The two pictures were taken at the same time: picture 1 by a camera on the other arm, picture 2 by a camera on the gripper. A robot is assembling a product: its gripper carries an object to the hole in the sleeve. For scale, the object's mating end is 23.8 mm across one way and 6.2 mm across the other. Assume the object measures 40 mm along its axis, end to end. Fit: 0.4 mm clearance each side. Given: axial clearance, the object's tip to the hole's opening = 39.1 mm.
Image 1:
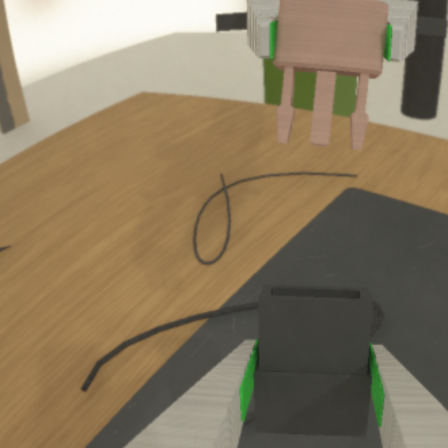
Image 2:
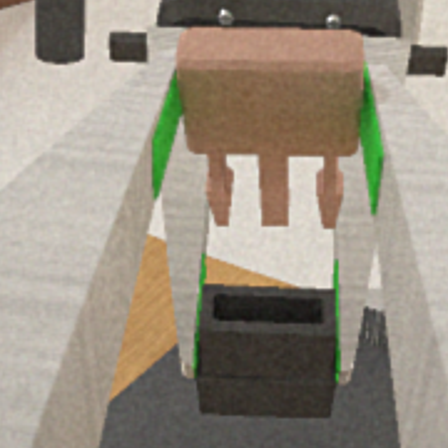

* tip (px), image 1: (319,145)
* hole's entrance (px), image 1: (315,292)
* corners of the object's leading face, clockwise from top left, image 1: (277,142), (361,150), (359,150), (279,142)
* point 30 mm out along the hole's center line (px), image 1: (320,181)
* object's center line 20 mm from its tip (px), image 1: (327,71)
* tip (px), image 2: (275,214)
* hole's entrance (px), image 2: (268,309)
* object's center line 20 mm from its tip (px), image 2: (273,139)
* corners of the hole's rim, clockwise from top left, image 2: (213,293), (324,298), (324,324), (211,319)
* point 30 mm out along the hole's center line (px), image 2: (271,227)
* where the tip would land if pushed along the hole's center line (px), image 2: (271,324)
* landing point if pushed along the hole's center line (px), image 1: (313,288)
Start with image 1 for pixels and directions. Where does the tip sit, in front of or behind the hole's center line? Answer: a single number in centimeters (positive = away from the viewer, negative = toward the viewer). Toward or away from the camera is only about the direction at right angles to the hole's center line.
0.4
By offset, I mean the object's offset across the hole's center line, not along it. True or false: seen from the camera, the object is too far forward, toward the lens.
False
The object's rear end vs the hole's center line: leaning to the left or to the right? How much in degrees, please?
3 degrees right
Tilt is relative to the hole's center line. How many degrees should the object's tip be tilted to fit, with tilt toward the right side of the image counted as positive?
3°
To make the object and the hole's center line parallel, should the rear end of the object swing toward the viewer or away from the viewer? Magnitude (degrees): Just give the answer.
0 degrees
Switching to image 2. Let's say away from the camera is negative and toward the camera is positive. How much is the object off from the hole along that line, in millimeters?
+4 mm
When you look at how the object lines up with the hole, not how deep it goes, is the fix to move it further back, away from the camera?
Yes
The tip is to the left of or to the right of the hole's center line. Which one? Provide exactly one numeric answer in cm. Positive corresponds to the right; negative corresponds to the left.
0.1
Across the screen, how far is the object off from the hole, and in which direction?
1 mm to the right
